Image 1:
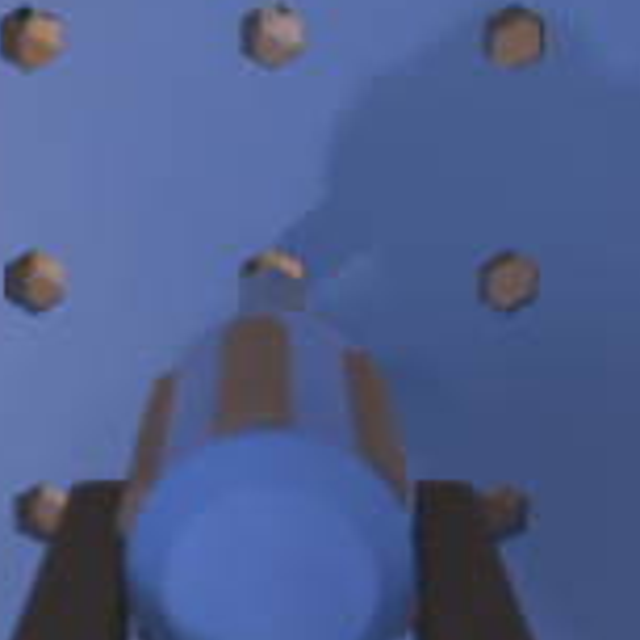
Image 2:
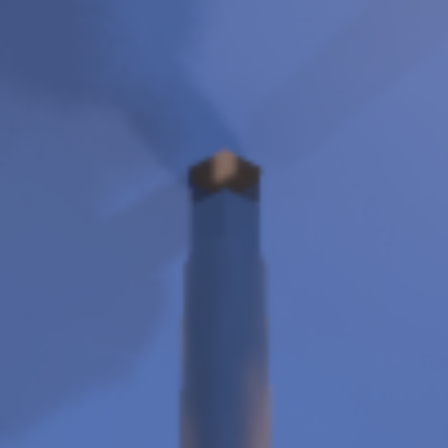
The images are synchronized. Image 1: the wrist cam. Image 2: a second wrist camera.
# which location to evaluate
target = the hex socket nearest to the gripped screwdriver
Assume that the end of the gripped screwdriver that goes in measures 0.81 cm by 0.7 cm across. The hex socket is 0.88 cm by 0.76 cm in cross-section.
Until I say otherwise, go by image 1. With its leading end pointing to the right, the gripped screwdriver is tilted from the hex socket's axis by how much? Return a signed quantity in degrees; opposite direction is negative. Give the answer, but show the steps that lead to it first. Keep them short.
Leading end at [271, 294]
50 mm back along its center line: [270, 407]
If it were straight, that would be at [270, 407]
The difference has a component of 0.0 px to the right
At about 10.41 px/mm, that's 0.0 / 10.41 = 0.0 mm
Its rear end leans asin(0.0 / 50) = 0° that way
=> 0
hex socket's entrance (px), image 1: [271, 281]
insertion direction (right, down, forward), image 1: [0.00, -0.29, 0.96]
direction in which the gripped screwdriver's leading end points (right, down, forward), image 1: [0.00, -0.29, 0.96]
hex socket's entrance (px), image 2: [225, 185]
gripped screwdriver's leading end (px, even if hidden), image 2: [225, 220]
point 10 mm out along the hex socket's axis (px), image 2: [225, 233]
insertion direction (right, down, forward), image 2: [0.00, -0.66, 0.75]
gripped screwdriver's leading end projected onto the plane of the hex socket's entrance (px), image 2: [225, 185]
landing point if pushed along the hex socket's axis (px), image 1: [271, 281]
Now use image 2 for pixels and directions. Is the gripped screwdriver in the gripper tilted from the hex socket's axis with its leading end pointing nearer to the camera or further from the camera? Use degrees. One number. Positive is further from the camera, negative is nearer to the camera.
0
